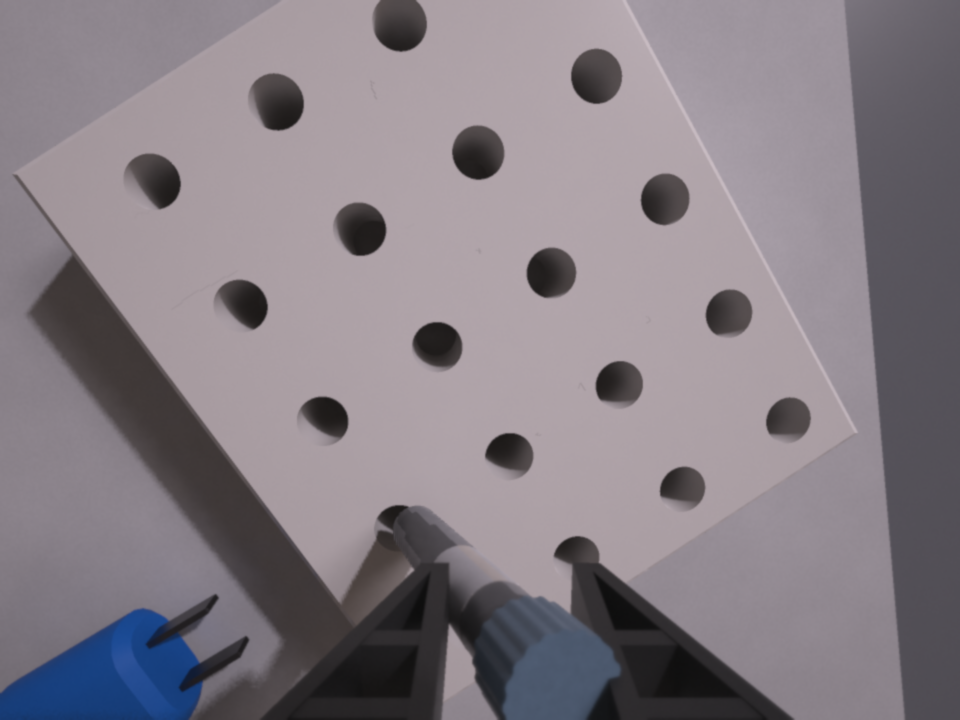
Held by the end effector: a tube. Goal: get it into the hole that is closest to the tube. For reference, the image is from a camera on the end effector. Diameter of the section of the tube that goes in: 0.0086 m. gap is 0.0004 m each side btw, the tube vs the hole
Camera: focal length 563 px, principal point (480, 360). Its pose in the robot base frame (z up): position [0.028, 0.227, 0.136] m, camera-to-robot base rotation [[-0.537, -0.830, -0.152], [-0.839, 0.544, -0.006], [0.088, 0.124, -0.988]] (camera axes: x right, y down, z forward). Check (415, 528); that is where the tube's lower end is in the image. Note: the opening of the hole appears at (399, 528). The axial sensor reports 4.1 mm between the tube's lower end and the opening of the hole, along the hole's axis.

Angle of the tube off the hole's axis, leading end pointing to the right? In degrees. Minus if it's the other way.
-12
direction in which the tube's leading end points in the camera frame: [-0.31, 0.06, 0.95]
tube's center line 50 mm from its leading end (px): (513, 639)

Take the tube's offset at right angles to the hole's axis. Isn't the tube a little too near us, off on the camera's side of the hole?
Yes

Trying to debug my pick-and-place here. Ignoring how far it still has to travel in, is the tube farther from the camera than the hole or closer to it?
Closer

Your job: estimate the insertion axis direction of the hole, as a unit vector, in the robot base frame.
[0.00, 0.00, -1.00]

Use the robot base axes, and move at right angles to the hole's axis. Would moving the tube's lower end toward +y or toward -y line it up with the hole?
+y

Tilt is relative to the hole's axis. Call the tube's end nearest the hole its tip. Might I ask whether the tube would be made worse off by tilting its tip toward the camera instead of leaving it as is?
No

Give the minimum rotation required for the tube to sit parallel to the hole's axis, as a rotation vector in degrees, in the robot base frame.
[-17, -2, 0]
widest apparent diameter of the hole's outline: 50 px
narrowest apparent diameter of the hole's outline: 46 px
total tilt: 17°
